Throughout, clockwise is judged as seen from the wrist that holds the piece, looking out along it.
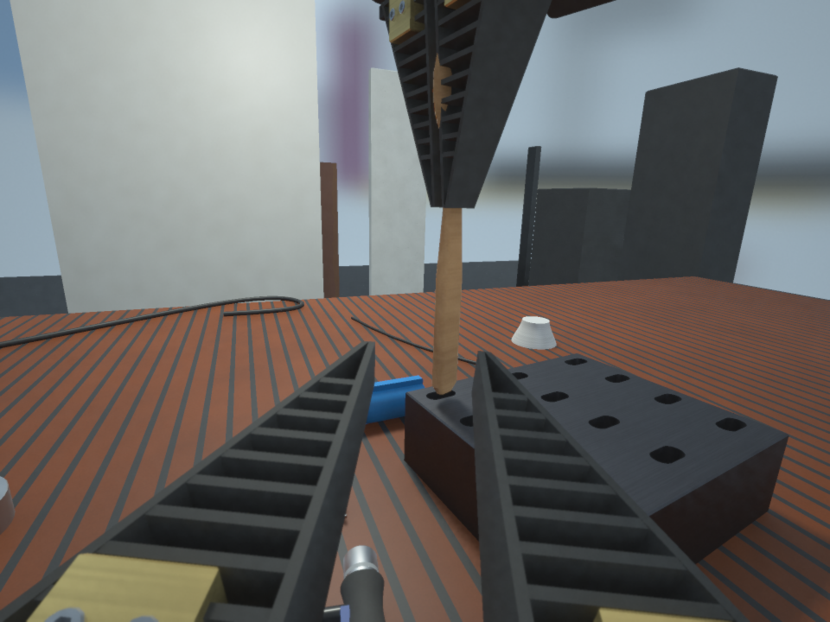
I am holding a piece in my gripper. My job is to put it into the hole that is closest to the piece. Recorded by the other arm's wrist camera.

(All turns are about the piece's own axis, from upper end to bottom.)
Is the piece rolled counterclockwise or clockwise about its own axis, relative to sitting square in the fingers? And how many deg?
16° counterclockwise
